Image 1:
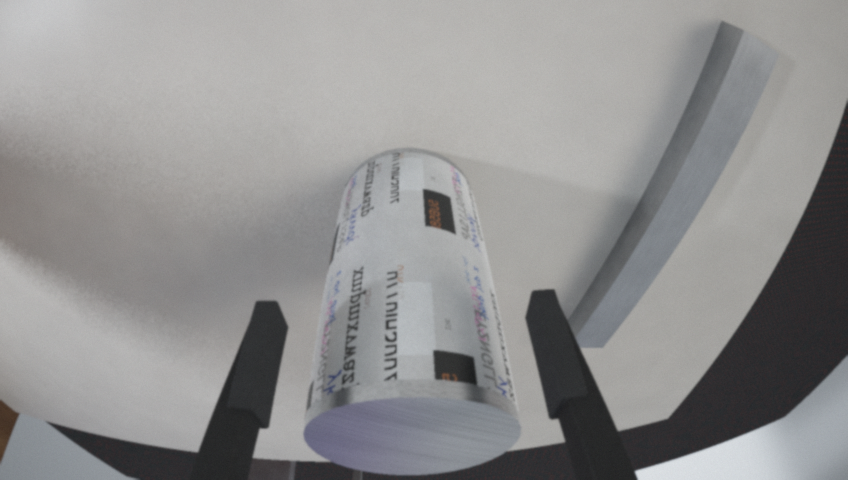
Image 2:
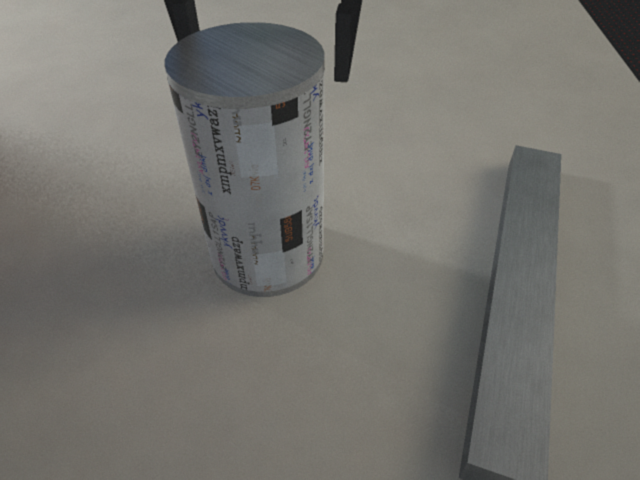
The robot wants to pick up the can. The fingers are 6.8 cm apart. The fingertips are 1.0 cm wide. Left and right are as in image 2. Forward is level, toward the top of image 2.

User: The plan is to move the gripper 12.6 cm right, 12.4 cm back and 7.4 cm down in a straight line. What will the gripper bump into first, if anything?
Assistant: The can
